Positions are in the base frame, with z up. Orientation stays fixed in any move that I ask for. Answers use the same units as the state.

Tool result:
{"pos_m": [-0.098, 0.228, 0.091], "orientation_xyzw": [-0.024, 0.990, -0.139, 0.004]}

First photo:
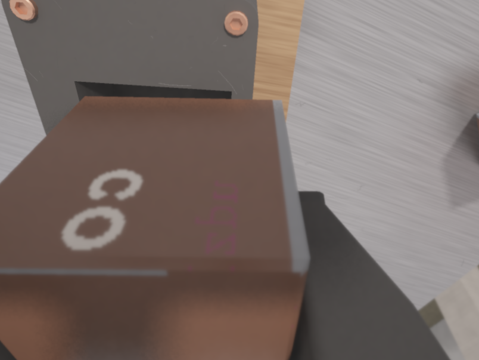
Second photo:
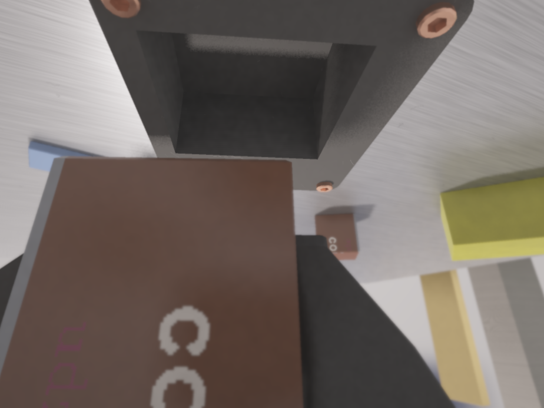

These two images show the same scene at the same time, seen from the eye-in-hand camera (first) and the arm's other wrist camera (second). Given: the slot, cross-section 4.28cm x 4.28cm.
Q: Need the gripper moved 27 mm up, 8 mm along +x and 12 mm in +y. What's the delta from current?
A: [0.008, 0.012, 0.027]
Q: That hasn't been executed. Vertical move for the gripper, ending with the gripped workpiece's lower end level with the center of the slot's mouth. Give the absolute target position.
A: [-0.098, 0.228, 0.072]
